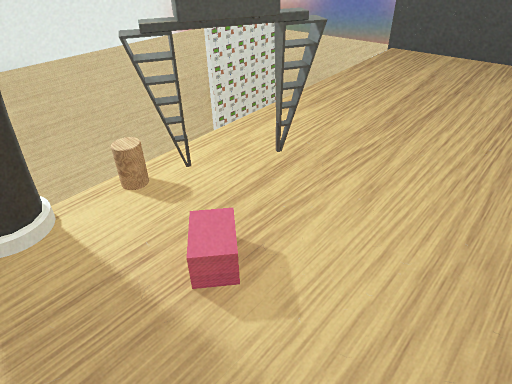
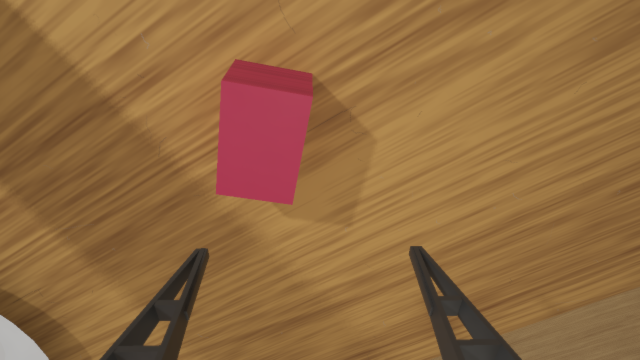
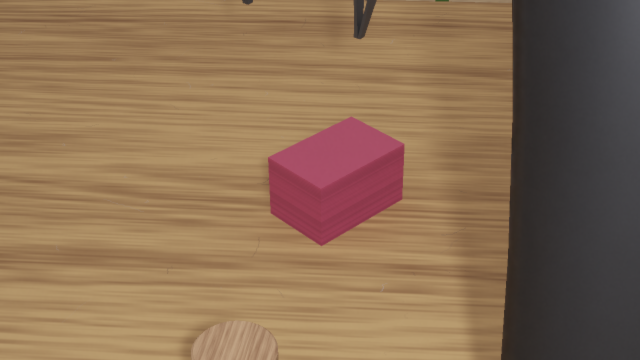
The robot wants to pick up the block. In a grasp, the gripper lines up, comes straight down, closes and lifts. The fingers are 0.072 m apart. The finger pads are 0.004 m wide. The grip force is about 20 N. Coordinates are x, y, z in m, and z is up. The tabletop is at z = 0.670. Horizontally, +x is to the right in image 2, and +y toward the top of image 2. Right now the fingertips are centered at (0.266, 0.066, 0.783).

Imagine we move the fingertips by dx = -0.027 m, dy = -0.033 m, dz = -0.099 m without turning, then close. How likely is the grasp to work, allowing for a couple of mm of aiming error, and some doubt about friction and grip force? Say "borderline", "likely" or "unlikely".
unlikely

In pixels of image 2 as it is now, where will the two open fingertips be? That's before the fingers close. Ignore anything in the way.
(210, 181) and (324, 181)

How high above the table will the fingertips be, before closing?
0.014 m

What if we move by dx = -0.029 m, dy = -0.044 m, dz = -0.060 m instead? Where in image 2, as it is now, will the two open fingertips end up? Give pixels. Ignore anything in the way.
(194, 234) and (323, 233)

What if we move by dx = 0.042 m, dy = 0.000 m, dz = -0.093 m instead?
(318, 136) and (442, 136)
